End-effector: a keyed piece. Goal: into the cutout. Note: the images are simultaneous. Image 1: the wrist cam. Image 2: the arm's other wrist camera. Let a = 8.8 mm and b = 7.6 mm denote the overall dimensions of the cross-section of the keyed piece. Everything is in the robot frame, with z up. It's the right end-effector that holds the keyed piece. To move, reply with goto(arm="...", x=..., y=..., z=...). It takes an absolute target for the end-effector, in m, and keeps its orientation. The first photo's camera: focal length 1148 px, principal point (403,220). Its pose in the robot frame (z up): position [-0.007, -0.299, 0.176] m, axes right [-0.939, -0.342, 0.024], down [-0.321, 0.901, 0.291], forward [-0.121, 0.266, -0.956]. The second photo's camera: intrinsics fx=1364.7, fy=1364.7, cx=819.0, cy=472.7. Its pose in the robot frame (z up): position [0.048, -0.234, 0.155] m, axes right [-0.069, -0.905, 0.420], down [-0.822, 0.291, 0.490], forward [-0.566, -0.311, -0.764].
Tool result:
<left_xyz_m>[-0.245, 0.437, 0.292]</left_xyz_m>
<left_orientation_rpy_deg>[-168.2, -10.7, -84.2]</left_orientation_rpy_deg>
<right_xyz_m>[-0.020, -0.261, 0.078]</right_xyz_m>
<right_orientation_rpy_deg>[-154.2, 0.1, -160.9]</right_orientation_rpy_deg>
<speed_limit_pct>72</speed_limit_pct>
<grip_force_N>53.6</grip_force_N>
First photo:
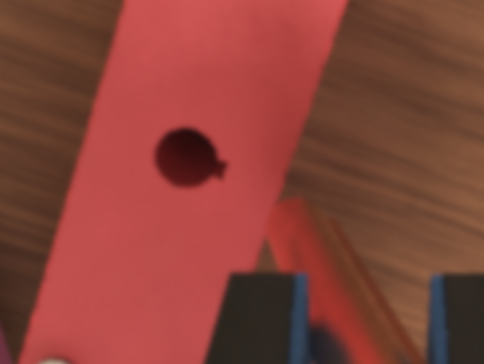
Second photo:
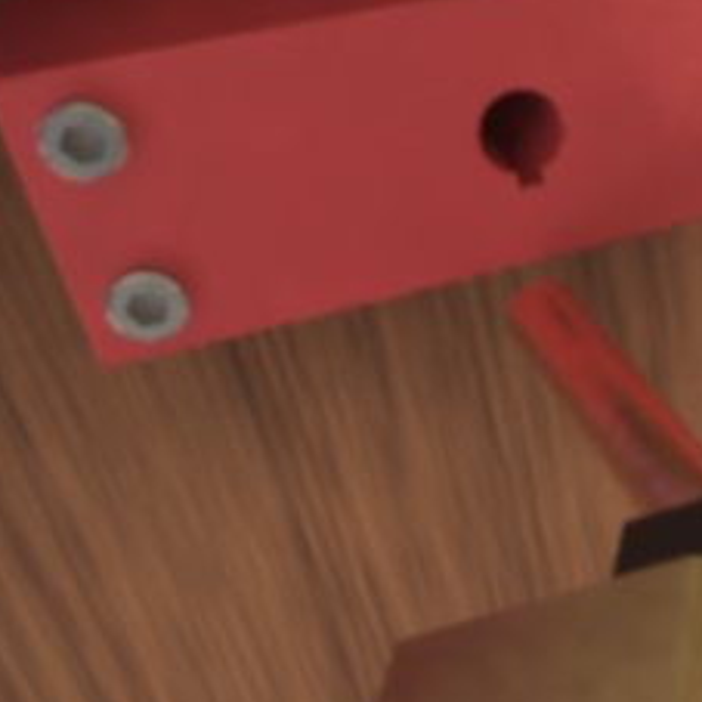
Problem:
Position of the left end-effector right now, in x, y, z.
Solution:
[-0.245, 0.437, 0.292]
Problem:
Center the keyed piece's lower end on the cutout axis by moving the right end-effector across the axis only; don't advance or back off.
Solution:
goto(arm="right", x=-0.004, y=-0.264, z=0.078)
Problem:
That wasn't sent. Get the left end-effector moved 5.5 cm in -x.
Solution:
goto(arm="left", x=-0.300, y=0.437, z=0.292)
